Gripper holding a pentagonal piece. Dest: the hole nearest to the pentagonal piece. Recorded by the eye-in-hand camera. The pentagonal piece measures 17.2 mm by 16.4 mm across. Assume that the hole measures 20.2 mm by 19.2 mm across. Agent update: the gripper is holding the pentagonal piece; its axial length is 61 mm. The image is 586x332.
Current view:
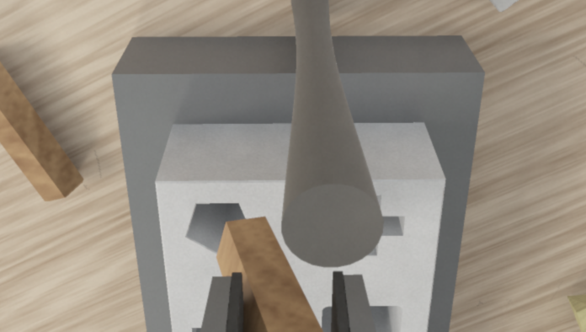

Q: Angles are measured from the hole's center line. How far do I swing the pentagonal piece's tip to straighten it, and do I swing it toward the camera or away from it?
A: 10°, toward the camera
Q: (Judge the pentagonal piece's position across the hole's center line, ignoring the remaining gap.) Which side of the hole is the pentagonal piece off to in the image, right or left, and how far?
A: Right, 8 mm
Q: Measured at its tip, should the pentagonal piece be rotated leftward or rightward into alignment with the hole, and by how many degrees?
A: Rightward, 13°
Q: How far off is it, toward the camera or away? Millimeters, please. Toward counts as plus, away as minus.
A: +10 mm
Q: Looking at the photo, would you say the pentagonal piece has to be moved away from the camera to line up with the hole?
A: Yes
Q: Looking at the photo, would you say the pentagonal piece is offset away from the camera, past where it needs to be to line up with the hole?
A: No
